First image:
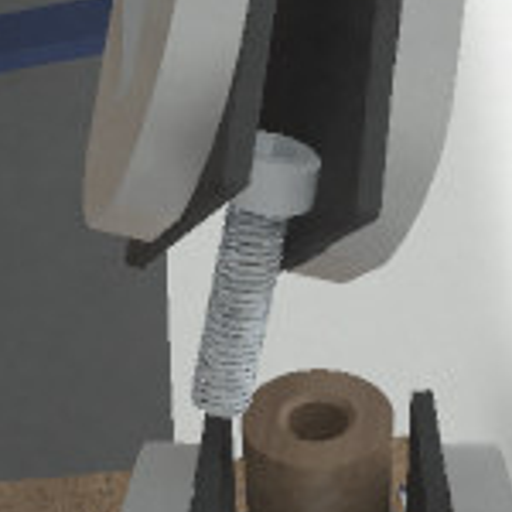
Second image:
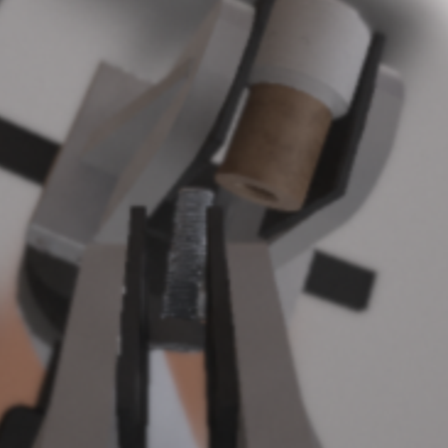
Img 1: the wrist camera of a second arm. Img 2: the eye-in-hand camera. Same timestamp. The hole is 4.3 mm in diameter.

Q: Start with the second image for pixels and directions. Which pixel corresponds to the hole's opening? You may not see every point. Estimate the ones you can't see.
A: (257, 192)
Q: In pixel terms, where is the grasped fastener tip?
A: (196, 193)
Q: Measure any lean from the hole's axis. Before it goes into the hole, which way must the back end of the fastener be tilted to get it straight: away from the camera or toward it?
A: The back end must be tilted 5.8° away from the camera.
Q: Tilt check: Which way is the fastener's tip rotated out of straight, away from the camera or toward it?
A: The tip is rotated 5.8° away from the camera.
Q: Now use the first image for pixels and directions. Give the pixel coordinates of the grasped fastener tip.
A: (219, 401)
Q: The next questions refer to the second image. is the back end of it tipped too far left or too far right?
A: right
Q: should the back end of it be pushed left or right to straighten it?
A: left
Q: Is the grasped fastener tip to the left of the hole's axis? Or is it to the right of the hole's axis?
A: Left
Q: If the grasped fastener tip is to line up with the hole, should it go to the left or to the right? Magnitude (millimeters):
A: Right, 6.5 mm
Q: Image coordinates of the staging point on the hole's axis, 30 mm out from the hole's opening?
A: (160, 440)
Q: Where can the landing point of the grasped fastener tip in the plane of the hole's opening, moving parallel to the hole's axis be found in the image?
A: (204, 173)
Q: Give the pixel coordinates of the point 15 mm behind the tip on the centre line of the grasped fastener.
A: (178, 322)
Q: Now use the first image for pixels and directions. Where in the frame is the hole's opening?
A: (317, 416)
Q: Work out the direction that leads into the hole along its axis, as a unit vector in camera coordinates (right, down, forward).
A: [0.01, 0.92, 0.39]
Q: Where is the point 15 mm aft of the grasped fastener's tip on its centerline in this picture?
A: (261, 194)
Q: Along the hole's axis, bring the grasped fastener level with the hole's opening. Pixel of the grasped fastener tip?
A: (222, 430)
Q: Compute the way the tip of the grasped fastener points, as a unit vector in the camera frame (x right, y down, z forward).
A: [-0.20, 0.95, 0.25]
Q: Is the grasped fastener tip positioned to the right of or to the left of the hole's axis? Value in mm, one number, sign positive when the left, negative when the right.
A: +6.4
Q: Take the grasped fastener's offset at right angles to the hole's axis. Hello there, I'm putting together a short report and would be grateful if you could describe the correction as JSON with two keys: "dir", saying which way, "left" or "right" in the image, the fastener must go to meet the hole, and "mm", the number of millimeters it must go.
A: {"dir": "right", "mm": 6.4}
